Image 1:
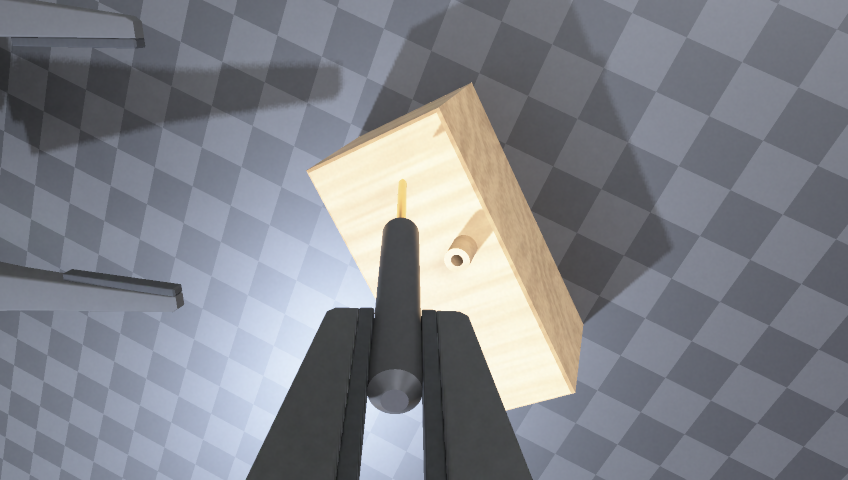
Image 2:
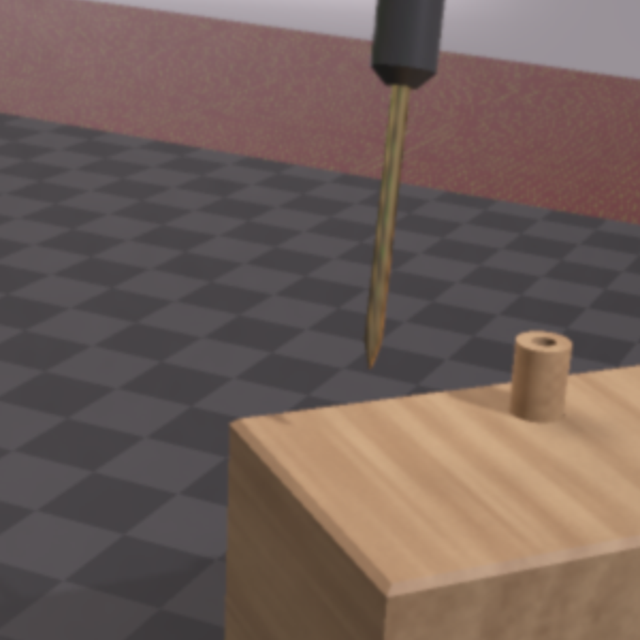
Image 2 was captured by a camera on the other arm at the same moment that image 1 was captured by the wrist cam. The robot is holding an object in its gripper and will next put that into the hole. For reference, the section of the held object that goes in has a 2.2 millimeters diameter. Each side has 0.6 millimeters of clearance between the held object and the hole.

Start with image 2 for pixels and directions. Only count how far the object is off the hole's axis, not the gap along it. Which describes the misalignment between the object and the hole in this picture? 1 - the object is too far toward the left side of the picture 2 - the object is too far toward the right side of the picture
1

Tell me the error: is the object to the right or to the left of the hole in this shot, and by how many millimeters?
To the left, 21.1 millimeters

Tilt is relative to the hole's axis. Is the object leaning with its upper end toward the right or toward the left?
Its upper end is leaning toward the right.

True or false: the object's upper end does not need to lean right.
true

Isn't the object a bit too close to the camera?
Yes

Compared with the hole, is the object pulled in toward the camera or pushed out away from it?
Pulled in

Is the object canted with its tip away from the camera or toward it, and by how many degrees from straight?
Tip toward the camera, 17°
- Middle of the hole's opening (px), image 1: (456, 260)
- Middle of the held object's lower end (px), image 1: (402, 179)
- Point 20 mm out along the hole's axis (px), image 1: (438, 292)
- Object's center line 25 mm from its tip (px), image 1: (401, 216)
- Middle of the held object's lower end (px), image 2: (369, 369)
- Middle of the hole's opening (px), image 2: (544, 341)
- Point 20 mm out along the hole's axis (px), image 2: (560, 190)
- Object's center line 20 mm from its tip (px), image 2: (388, 200)
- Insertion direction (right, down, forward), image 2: [-0.07, 0.92, 0.39]
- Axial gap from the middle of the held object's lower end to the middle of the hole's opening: 0.6 mm
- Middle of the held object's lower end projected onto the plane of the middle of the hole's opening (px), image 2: (369, 373)
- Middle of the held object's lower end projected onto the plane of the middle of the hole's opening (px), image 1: (403, 178)
